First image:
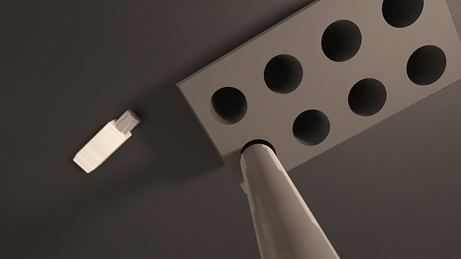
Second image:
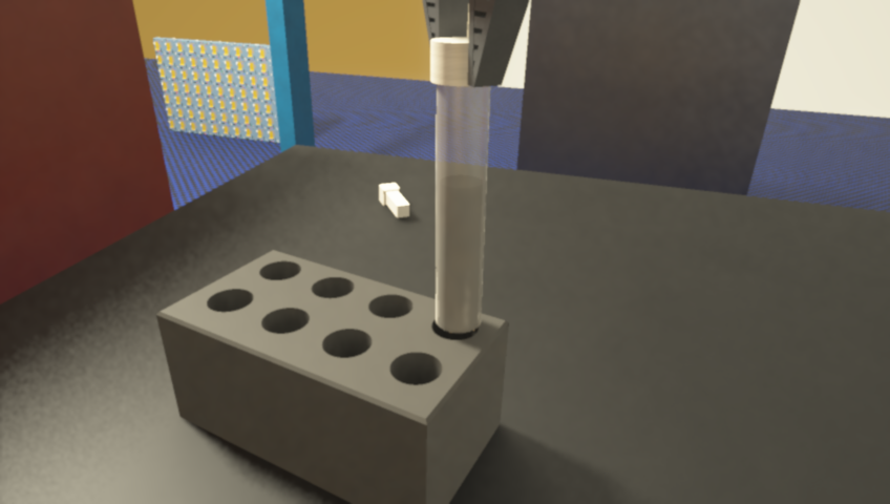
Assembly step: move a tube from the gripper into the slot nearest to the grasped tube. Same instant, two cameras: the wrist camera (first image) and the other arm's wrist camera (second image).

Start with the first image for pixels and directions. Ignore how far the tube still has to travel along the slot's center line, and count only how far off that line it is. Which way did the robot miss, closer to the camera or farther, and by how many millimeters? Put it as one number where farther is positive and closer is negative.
+1.2 mm

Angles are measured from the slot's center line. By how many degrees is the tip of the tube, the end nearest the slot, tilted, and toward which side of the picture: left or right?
2° to the left

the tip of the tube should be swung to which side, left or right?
right
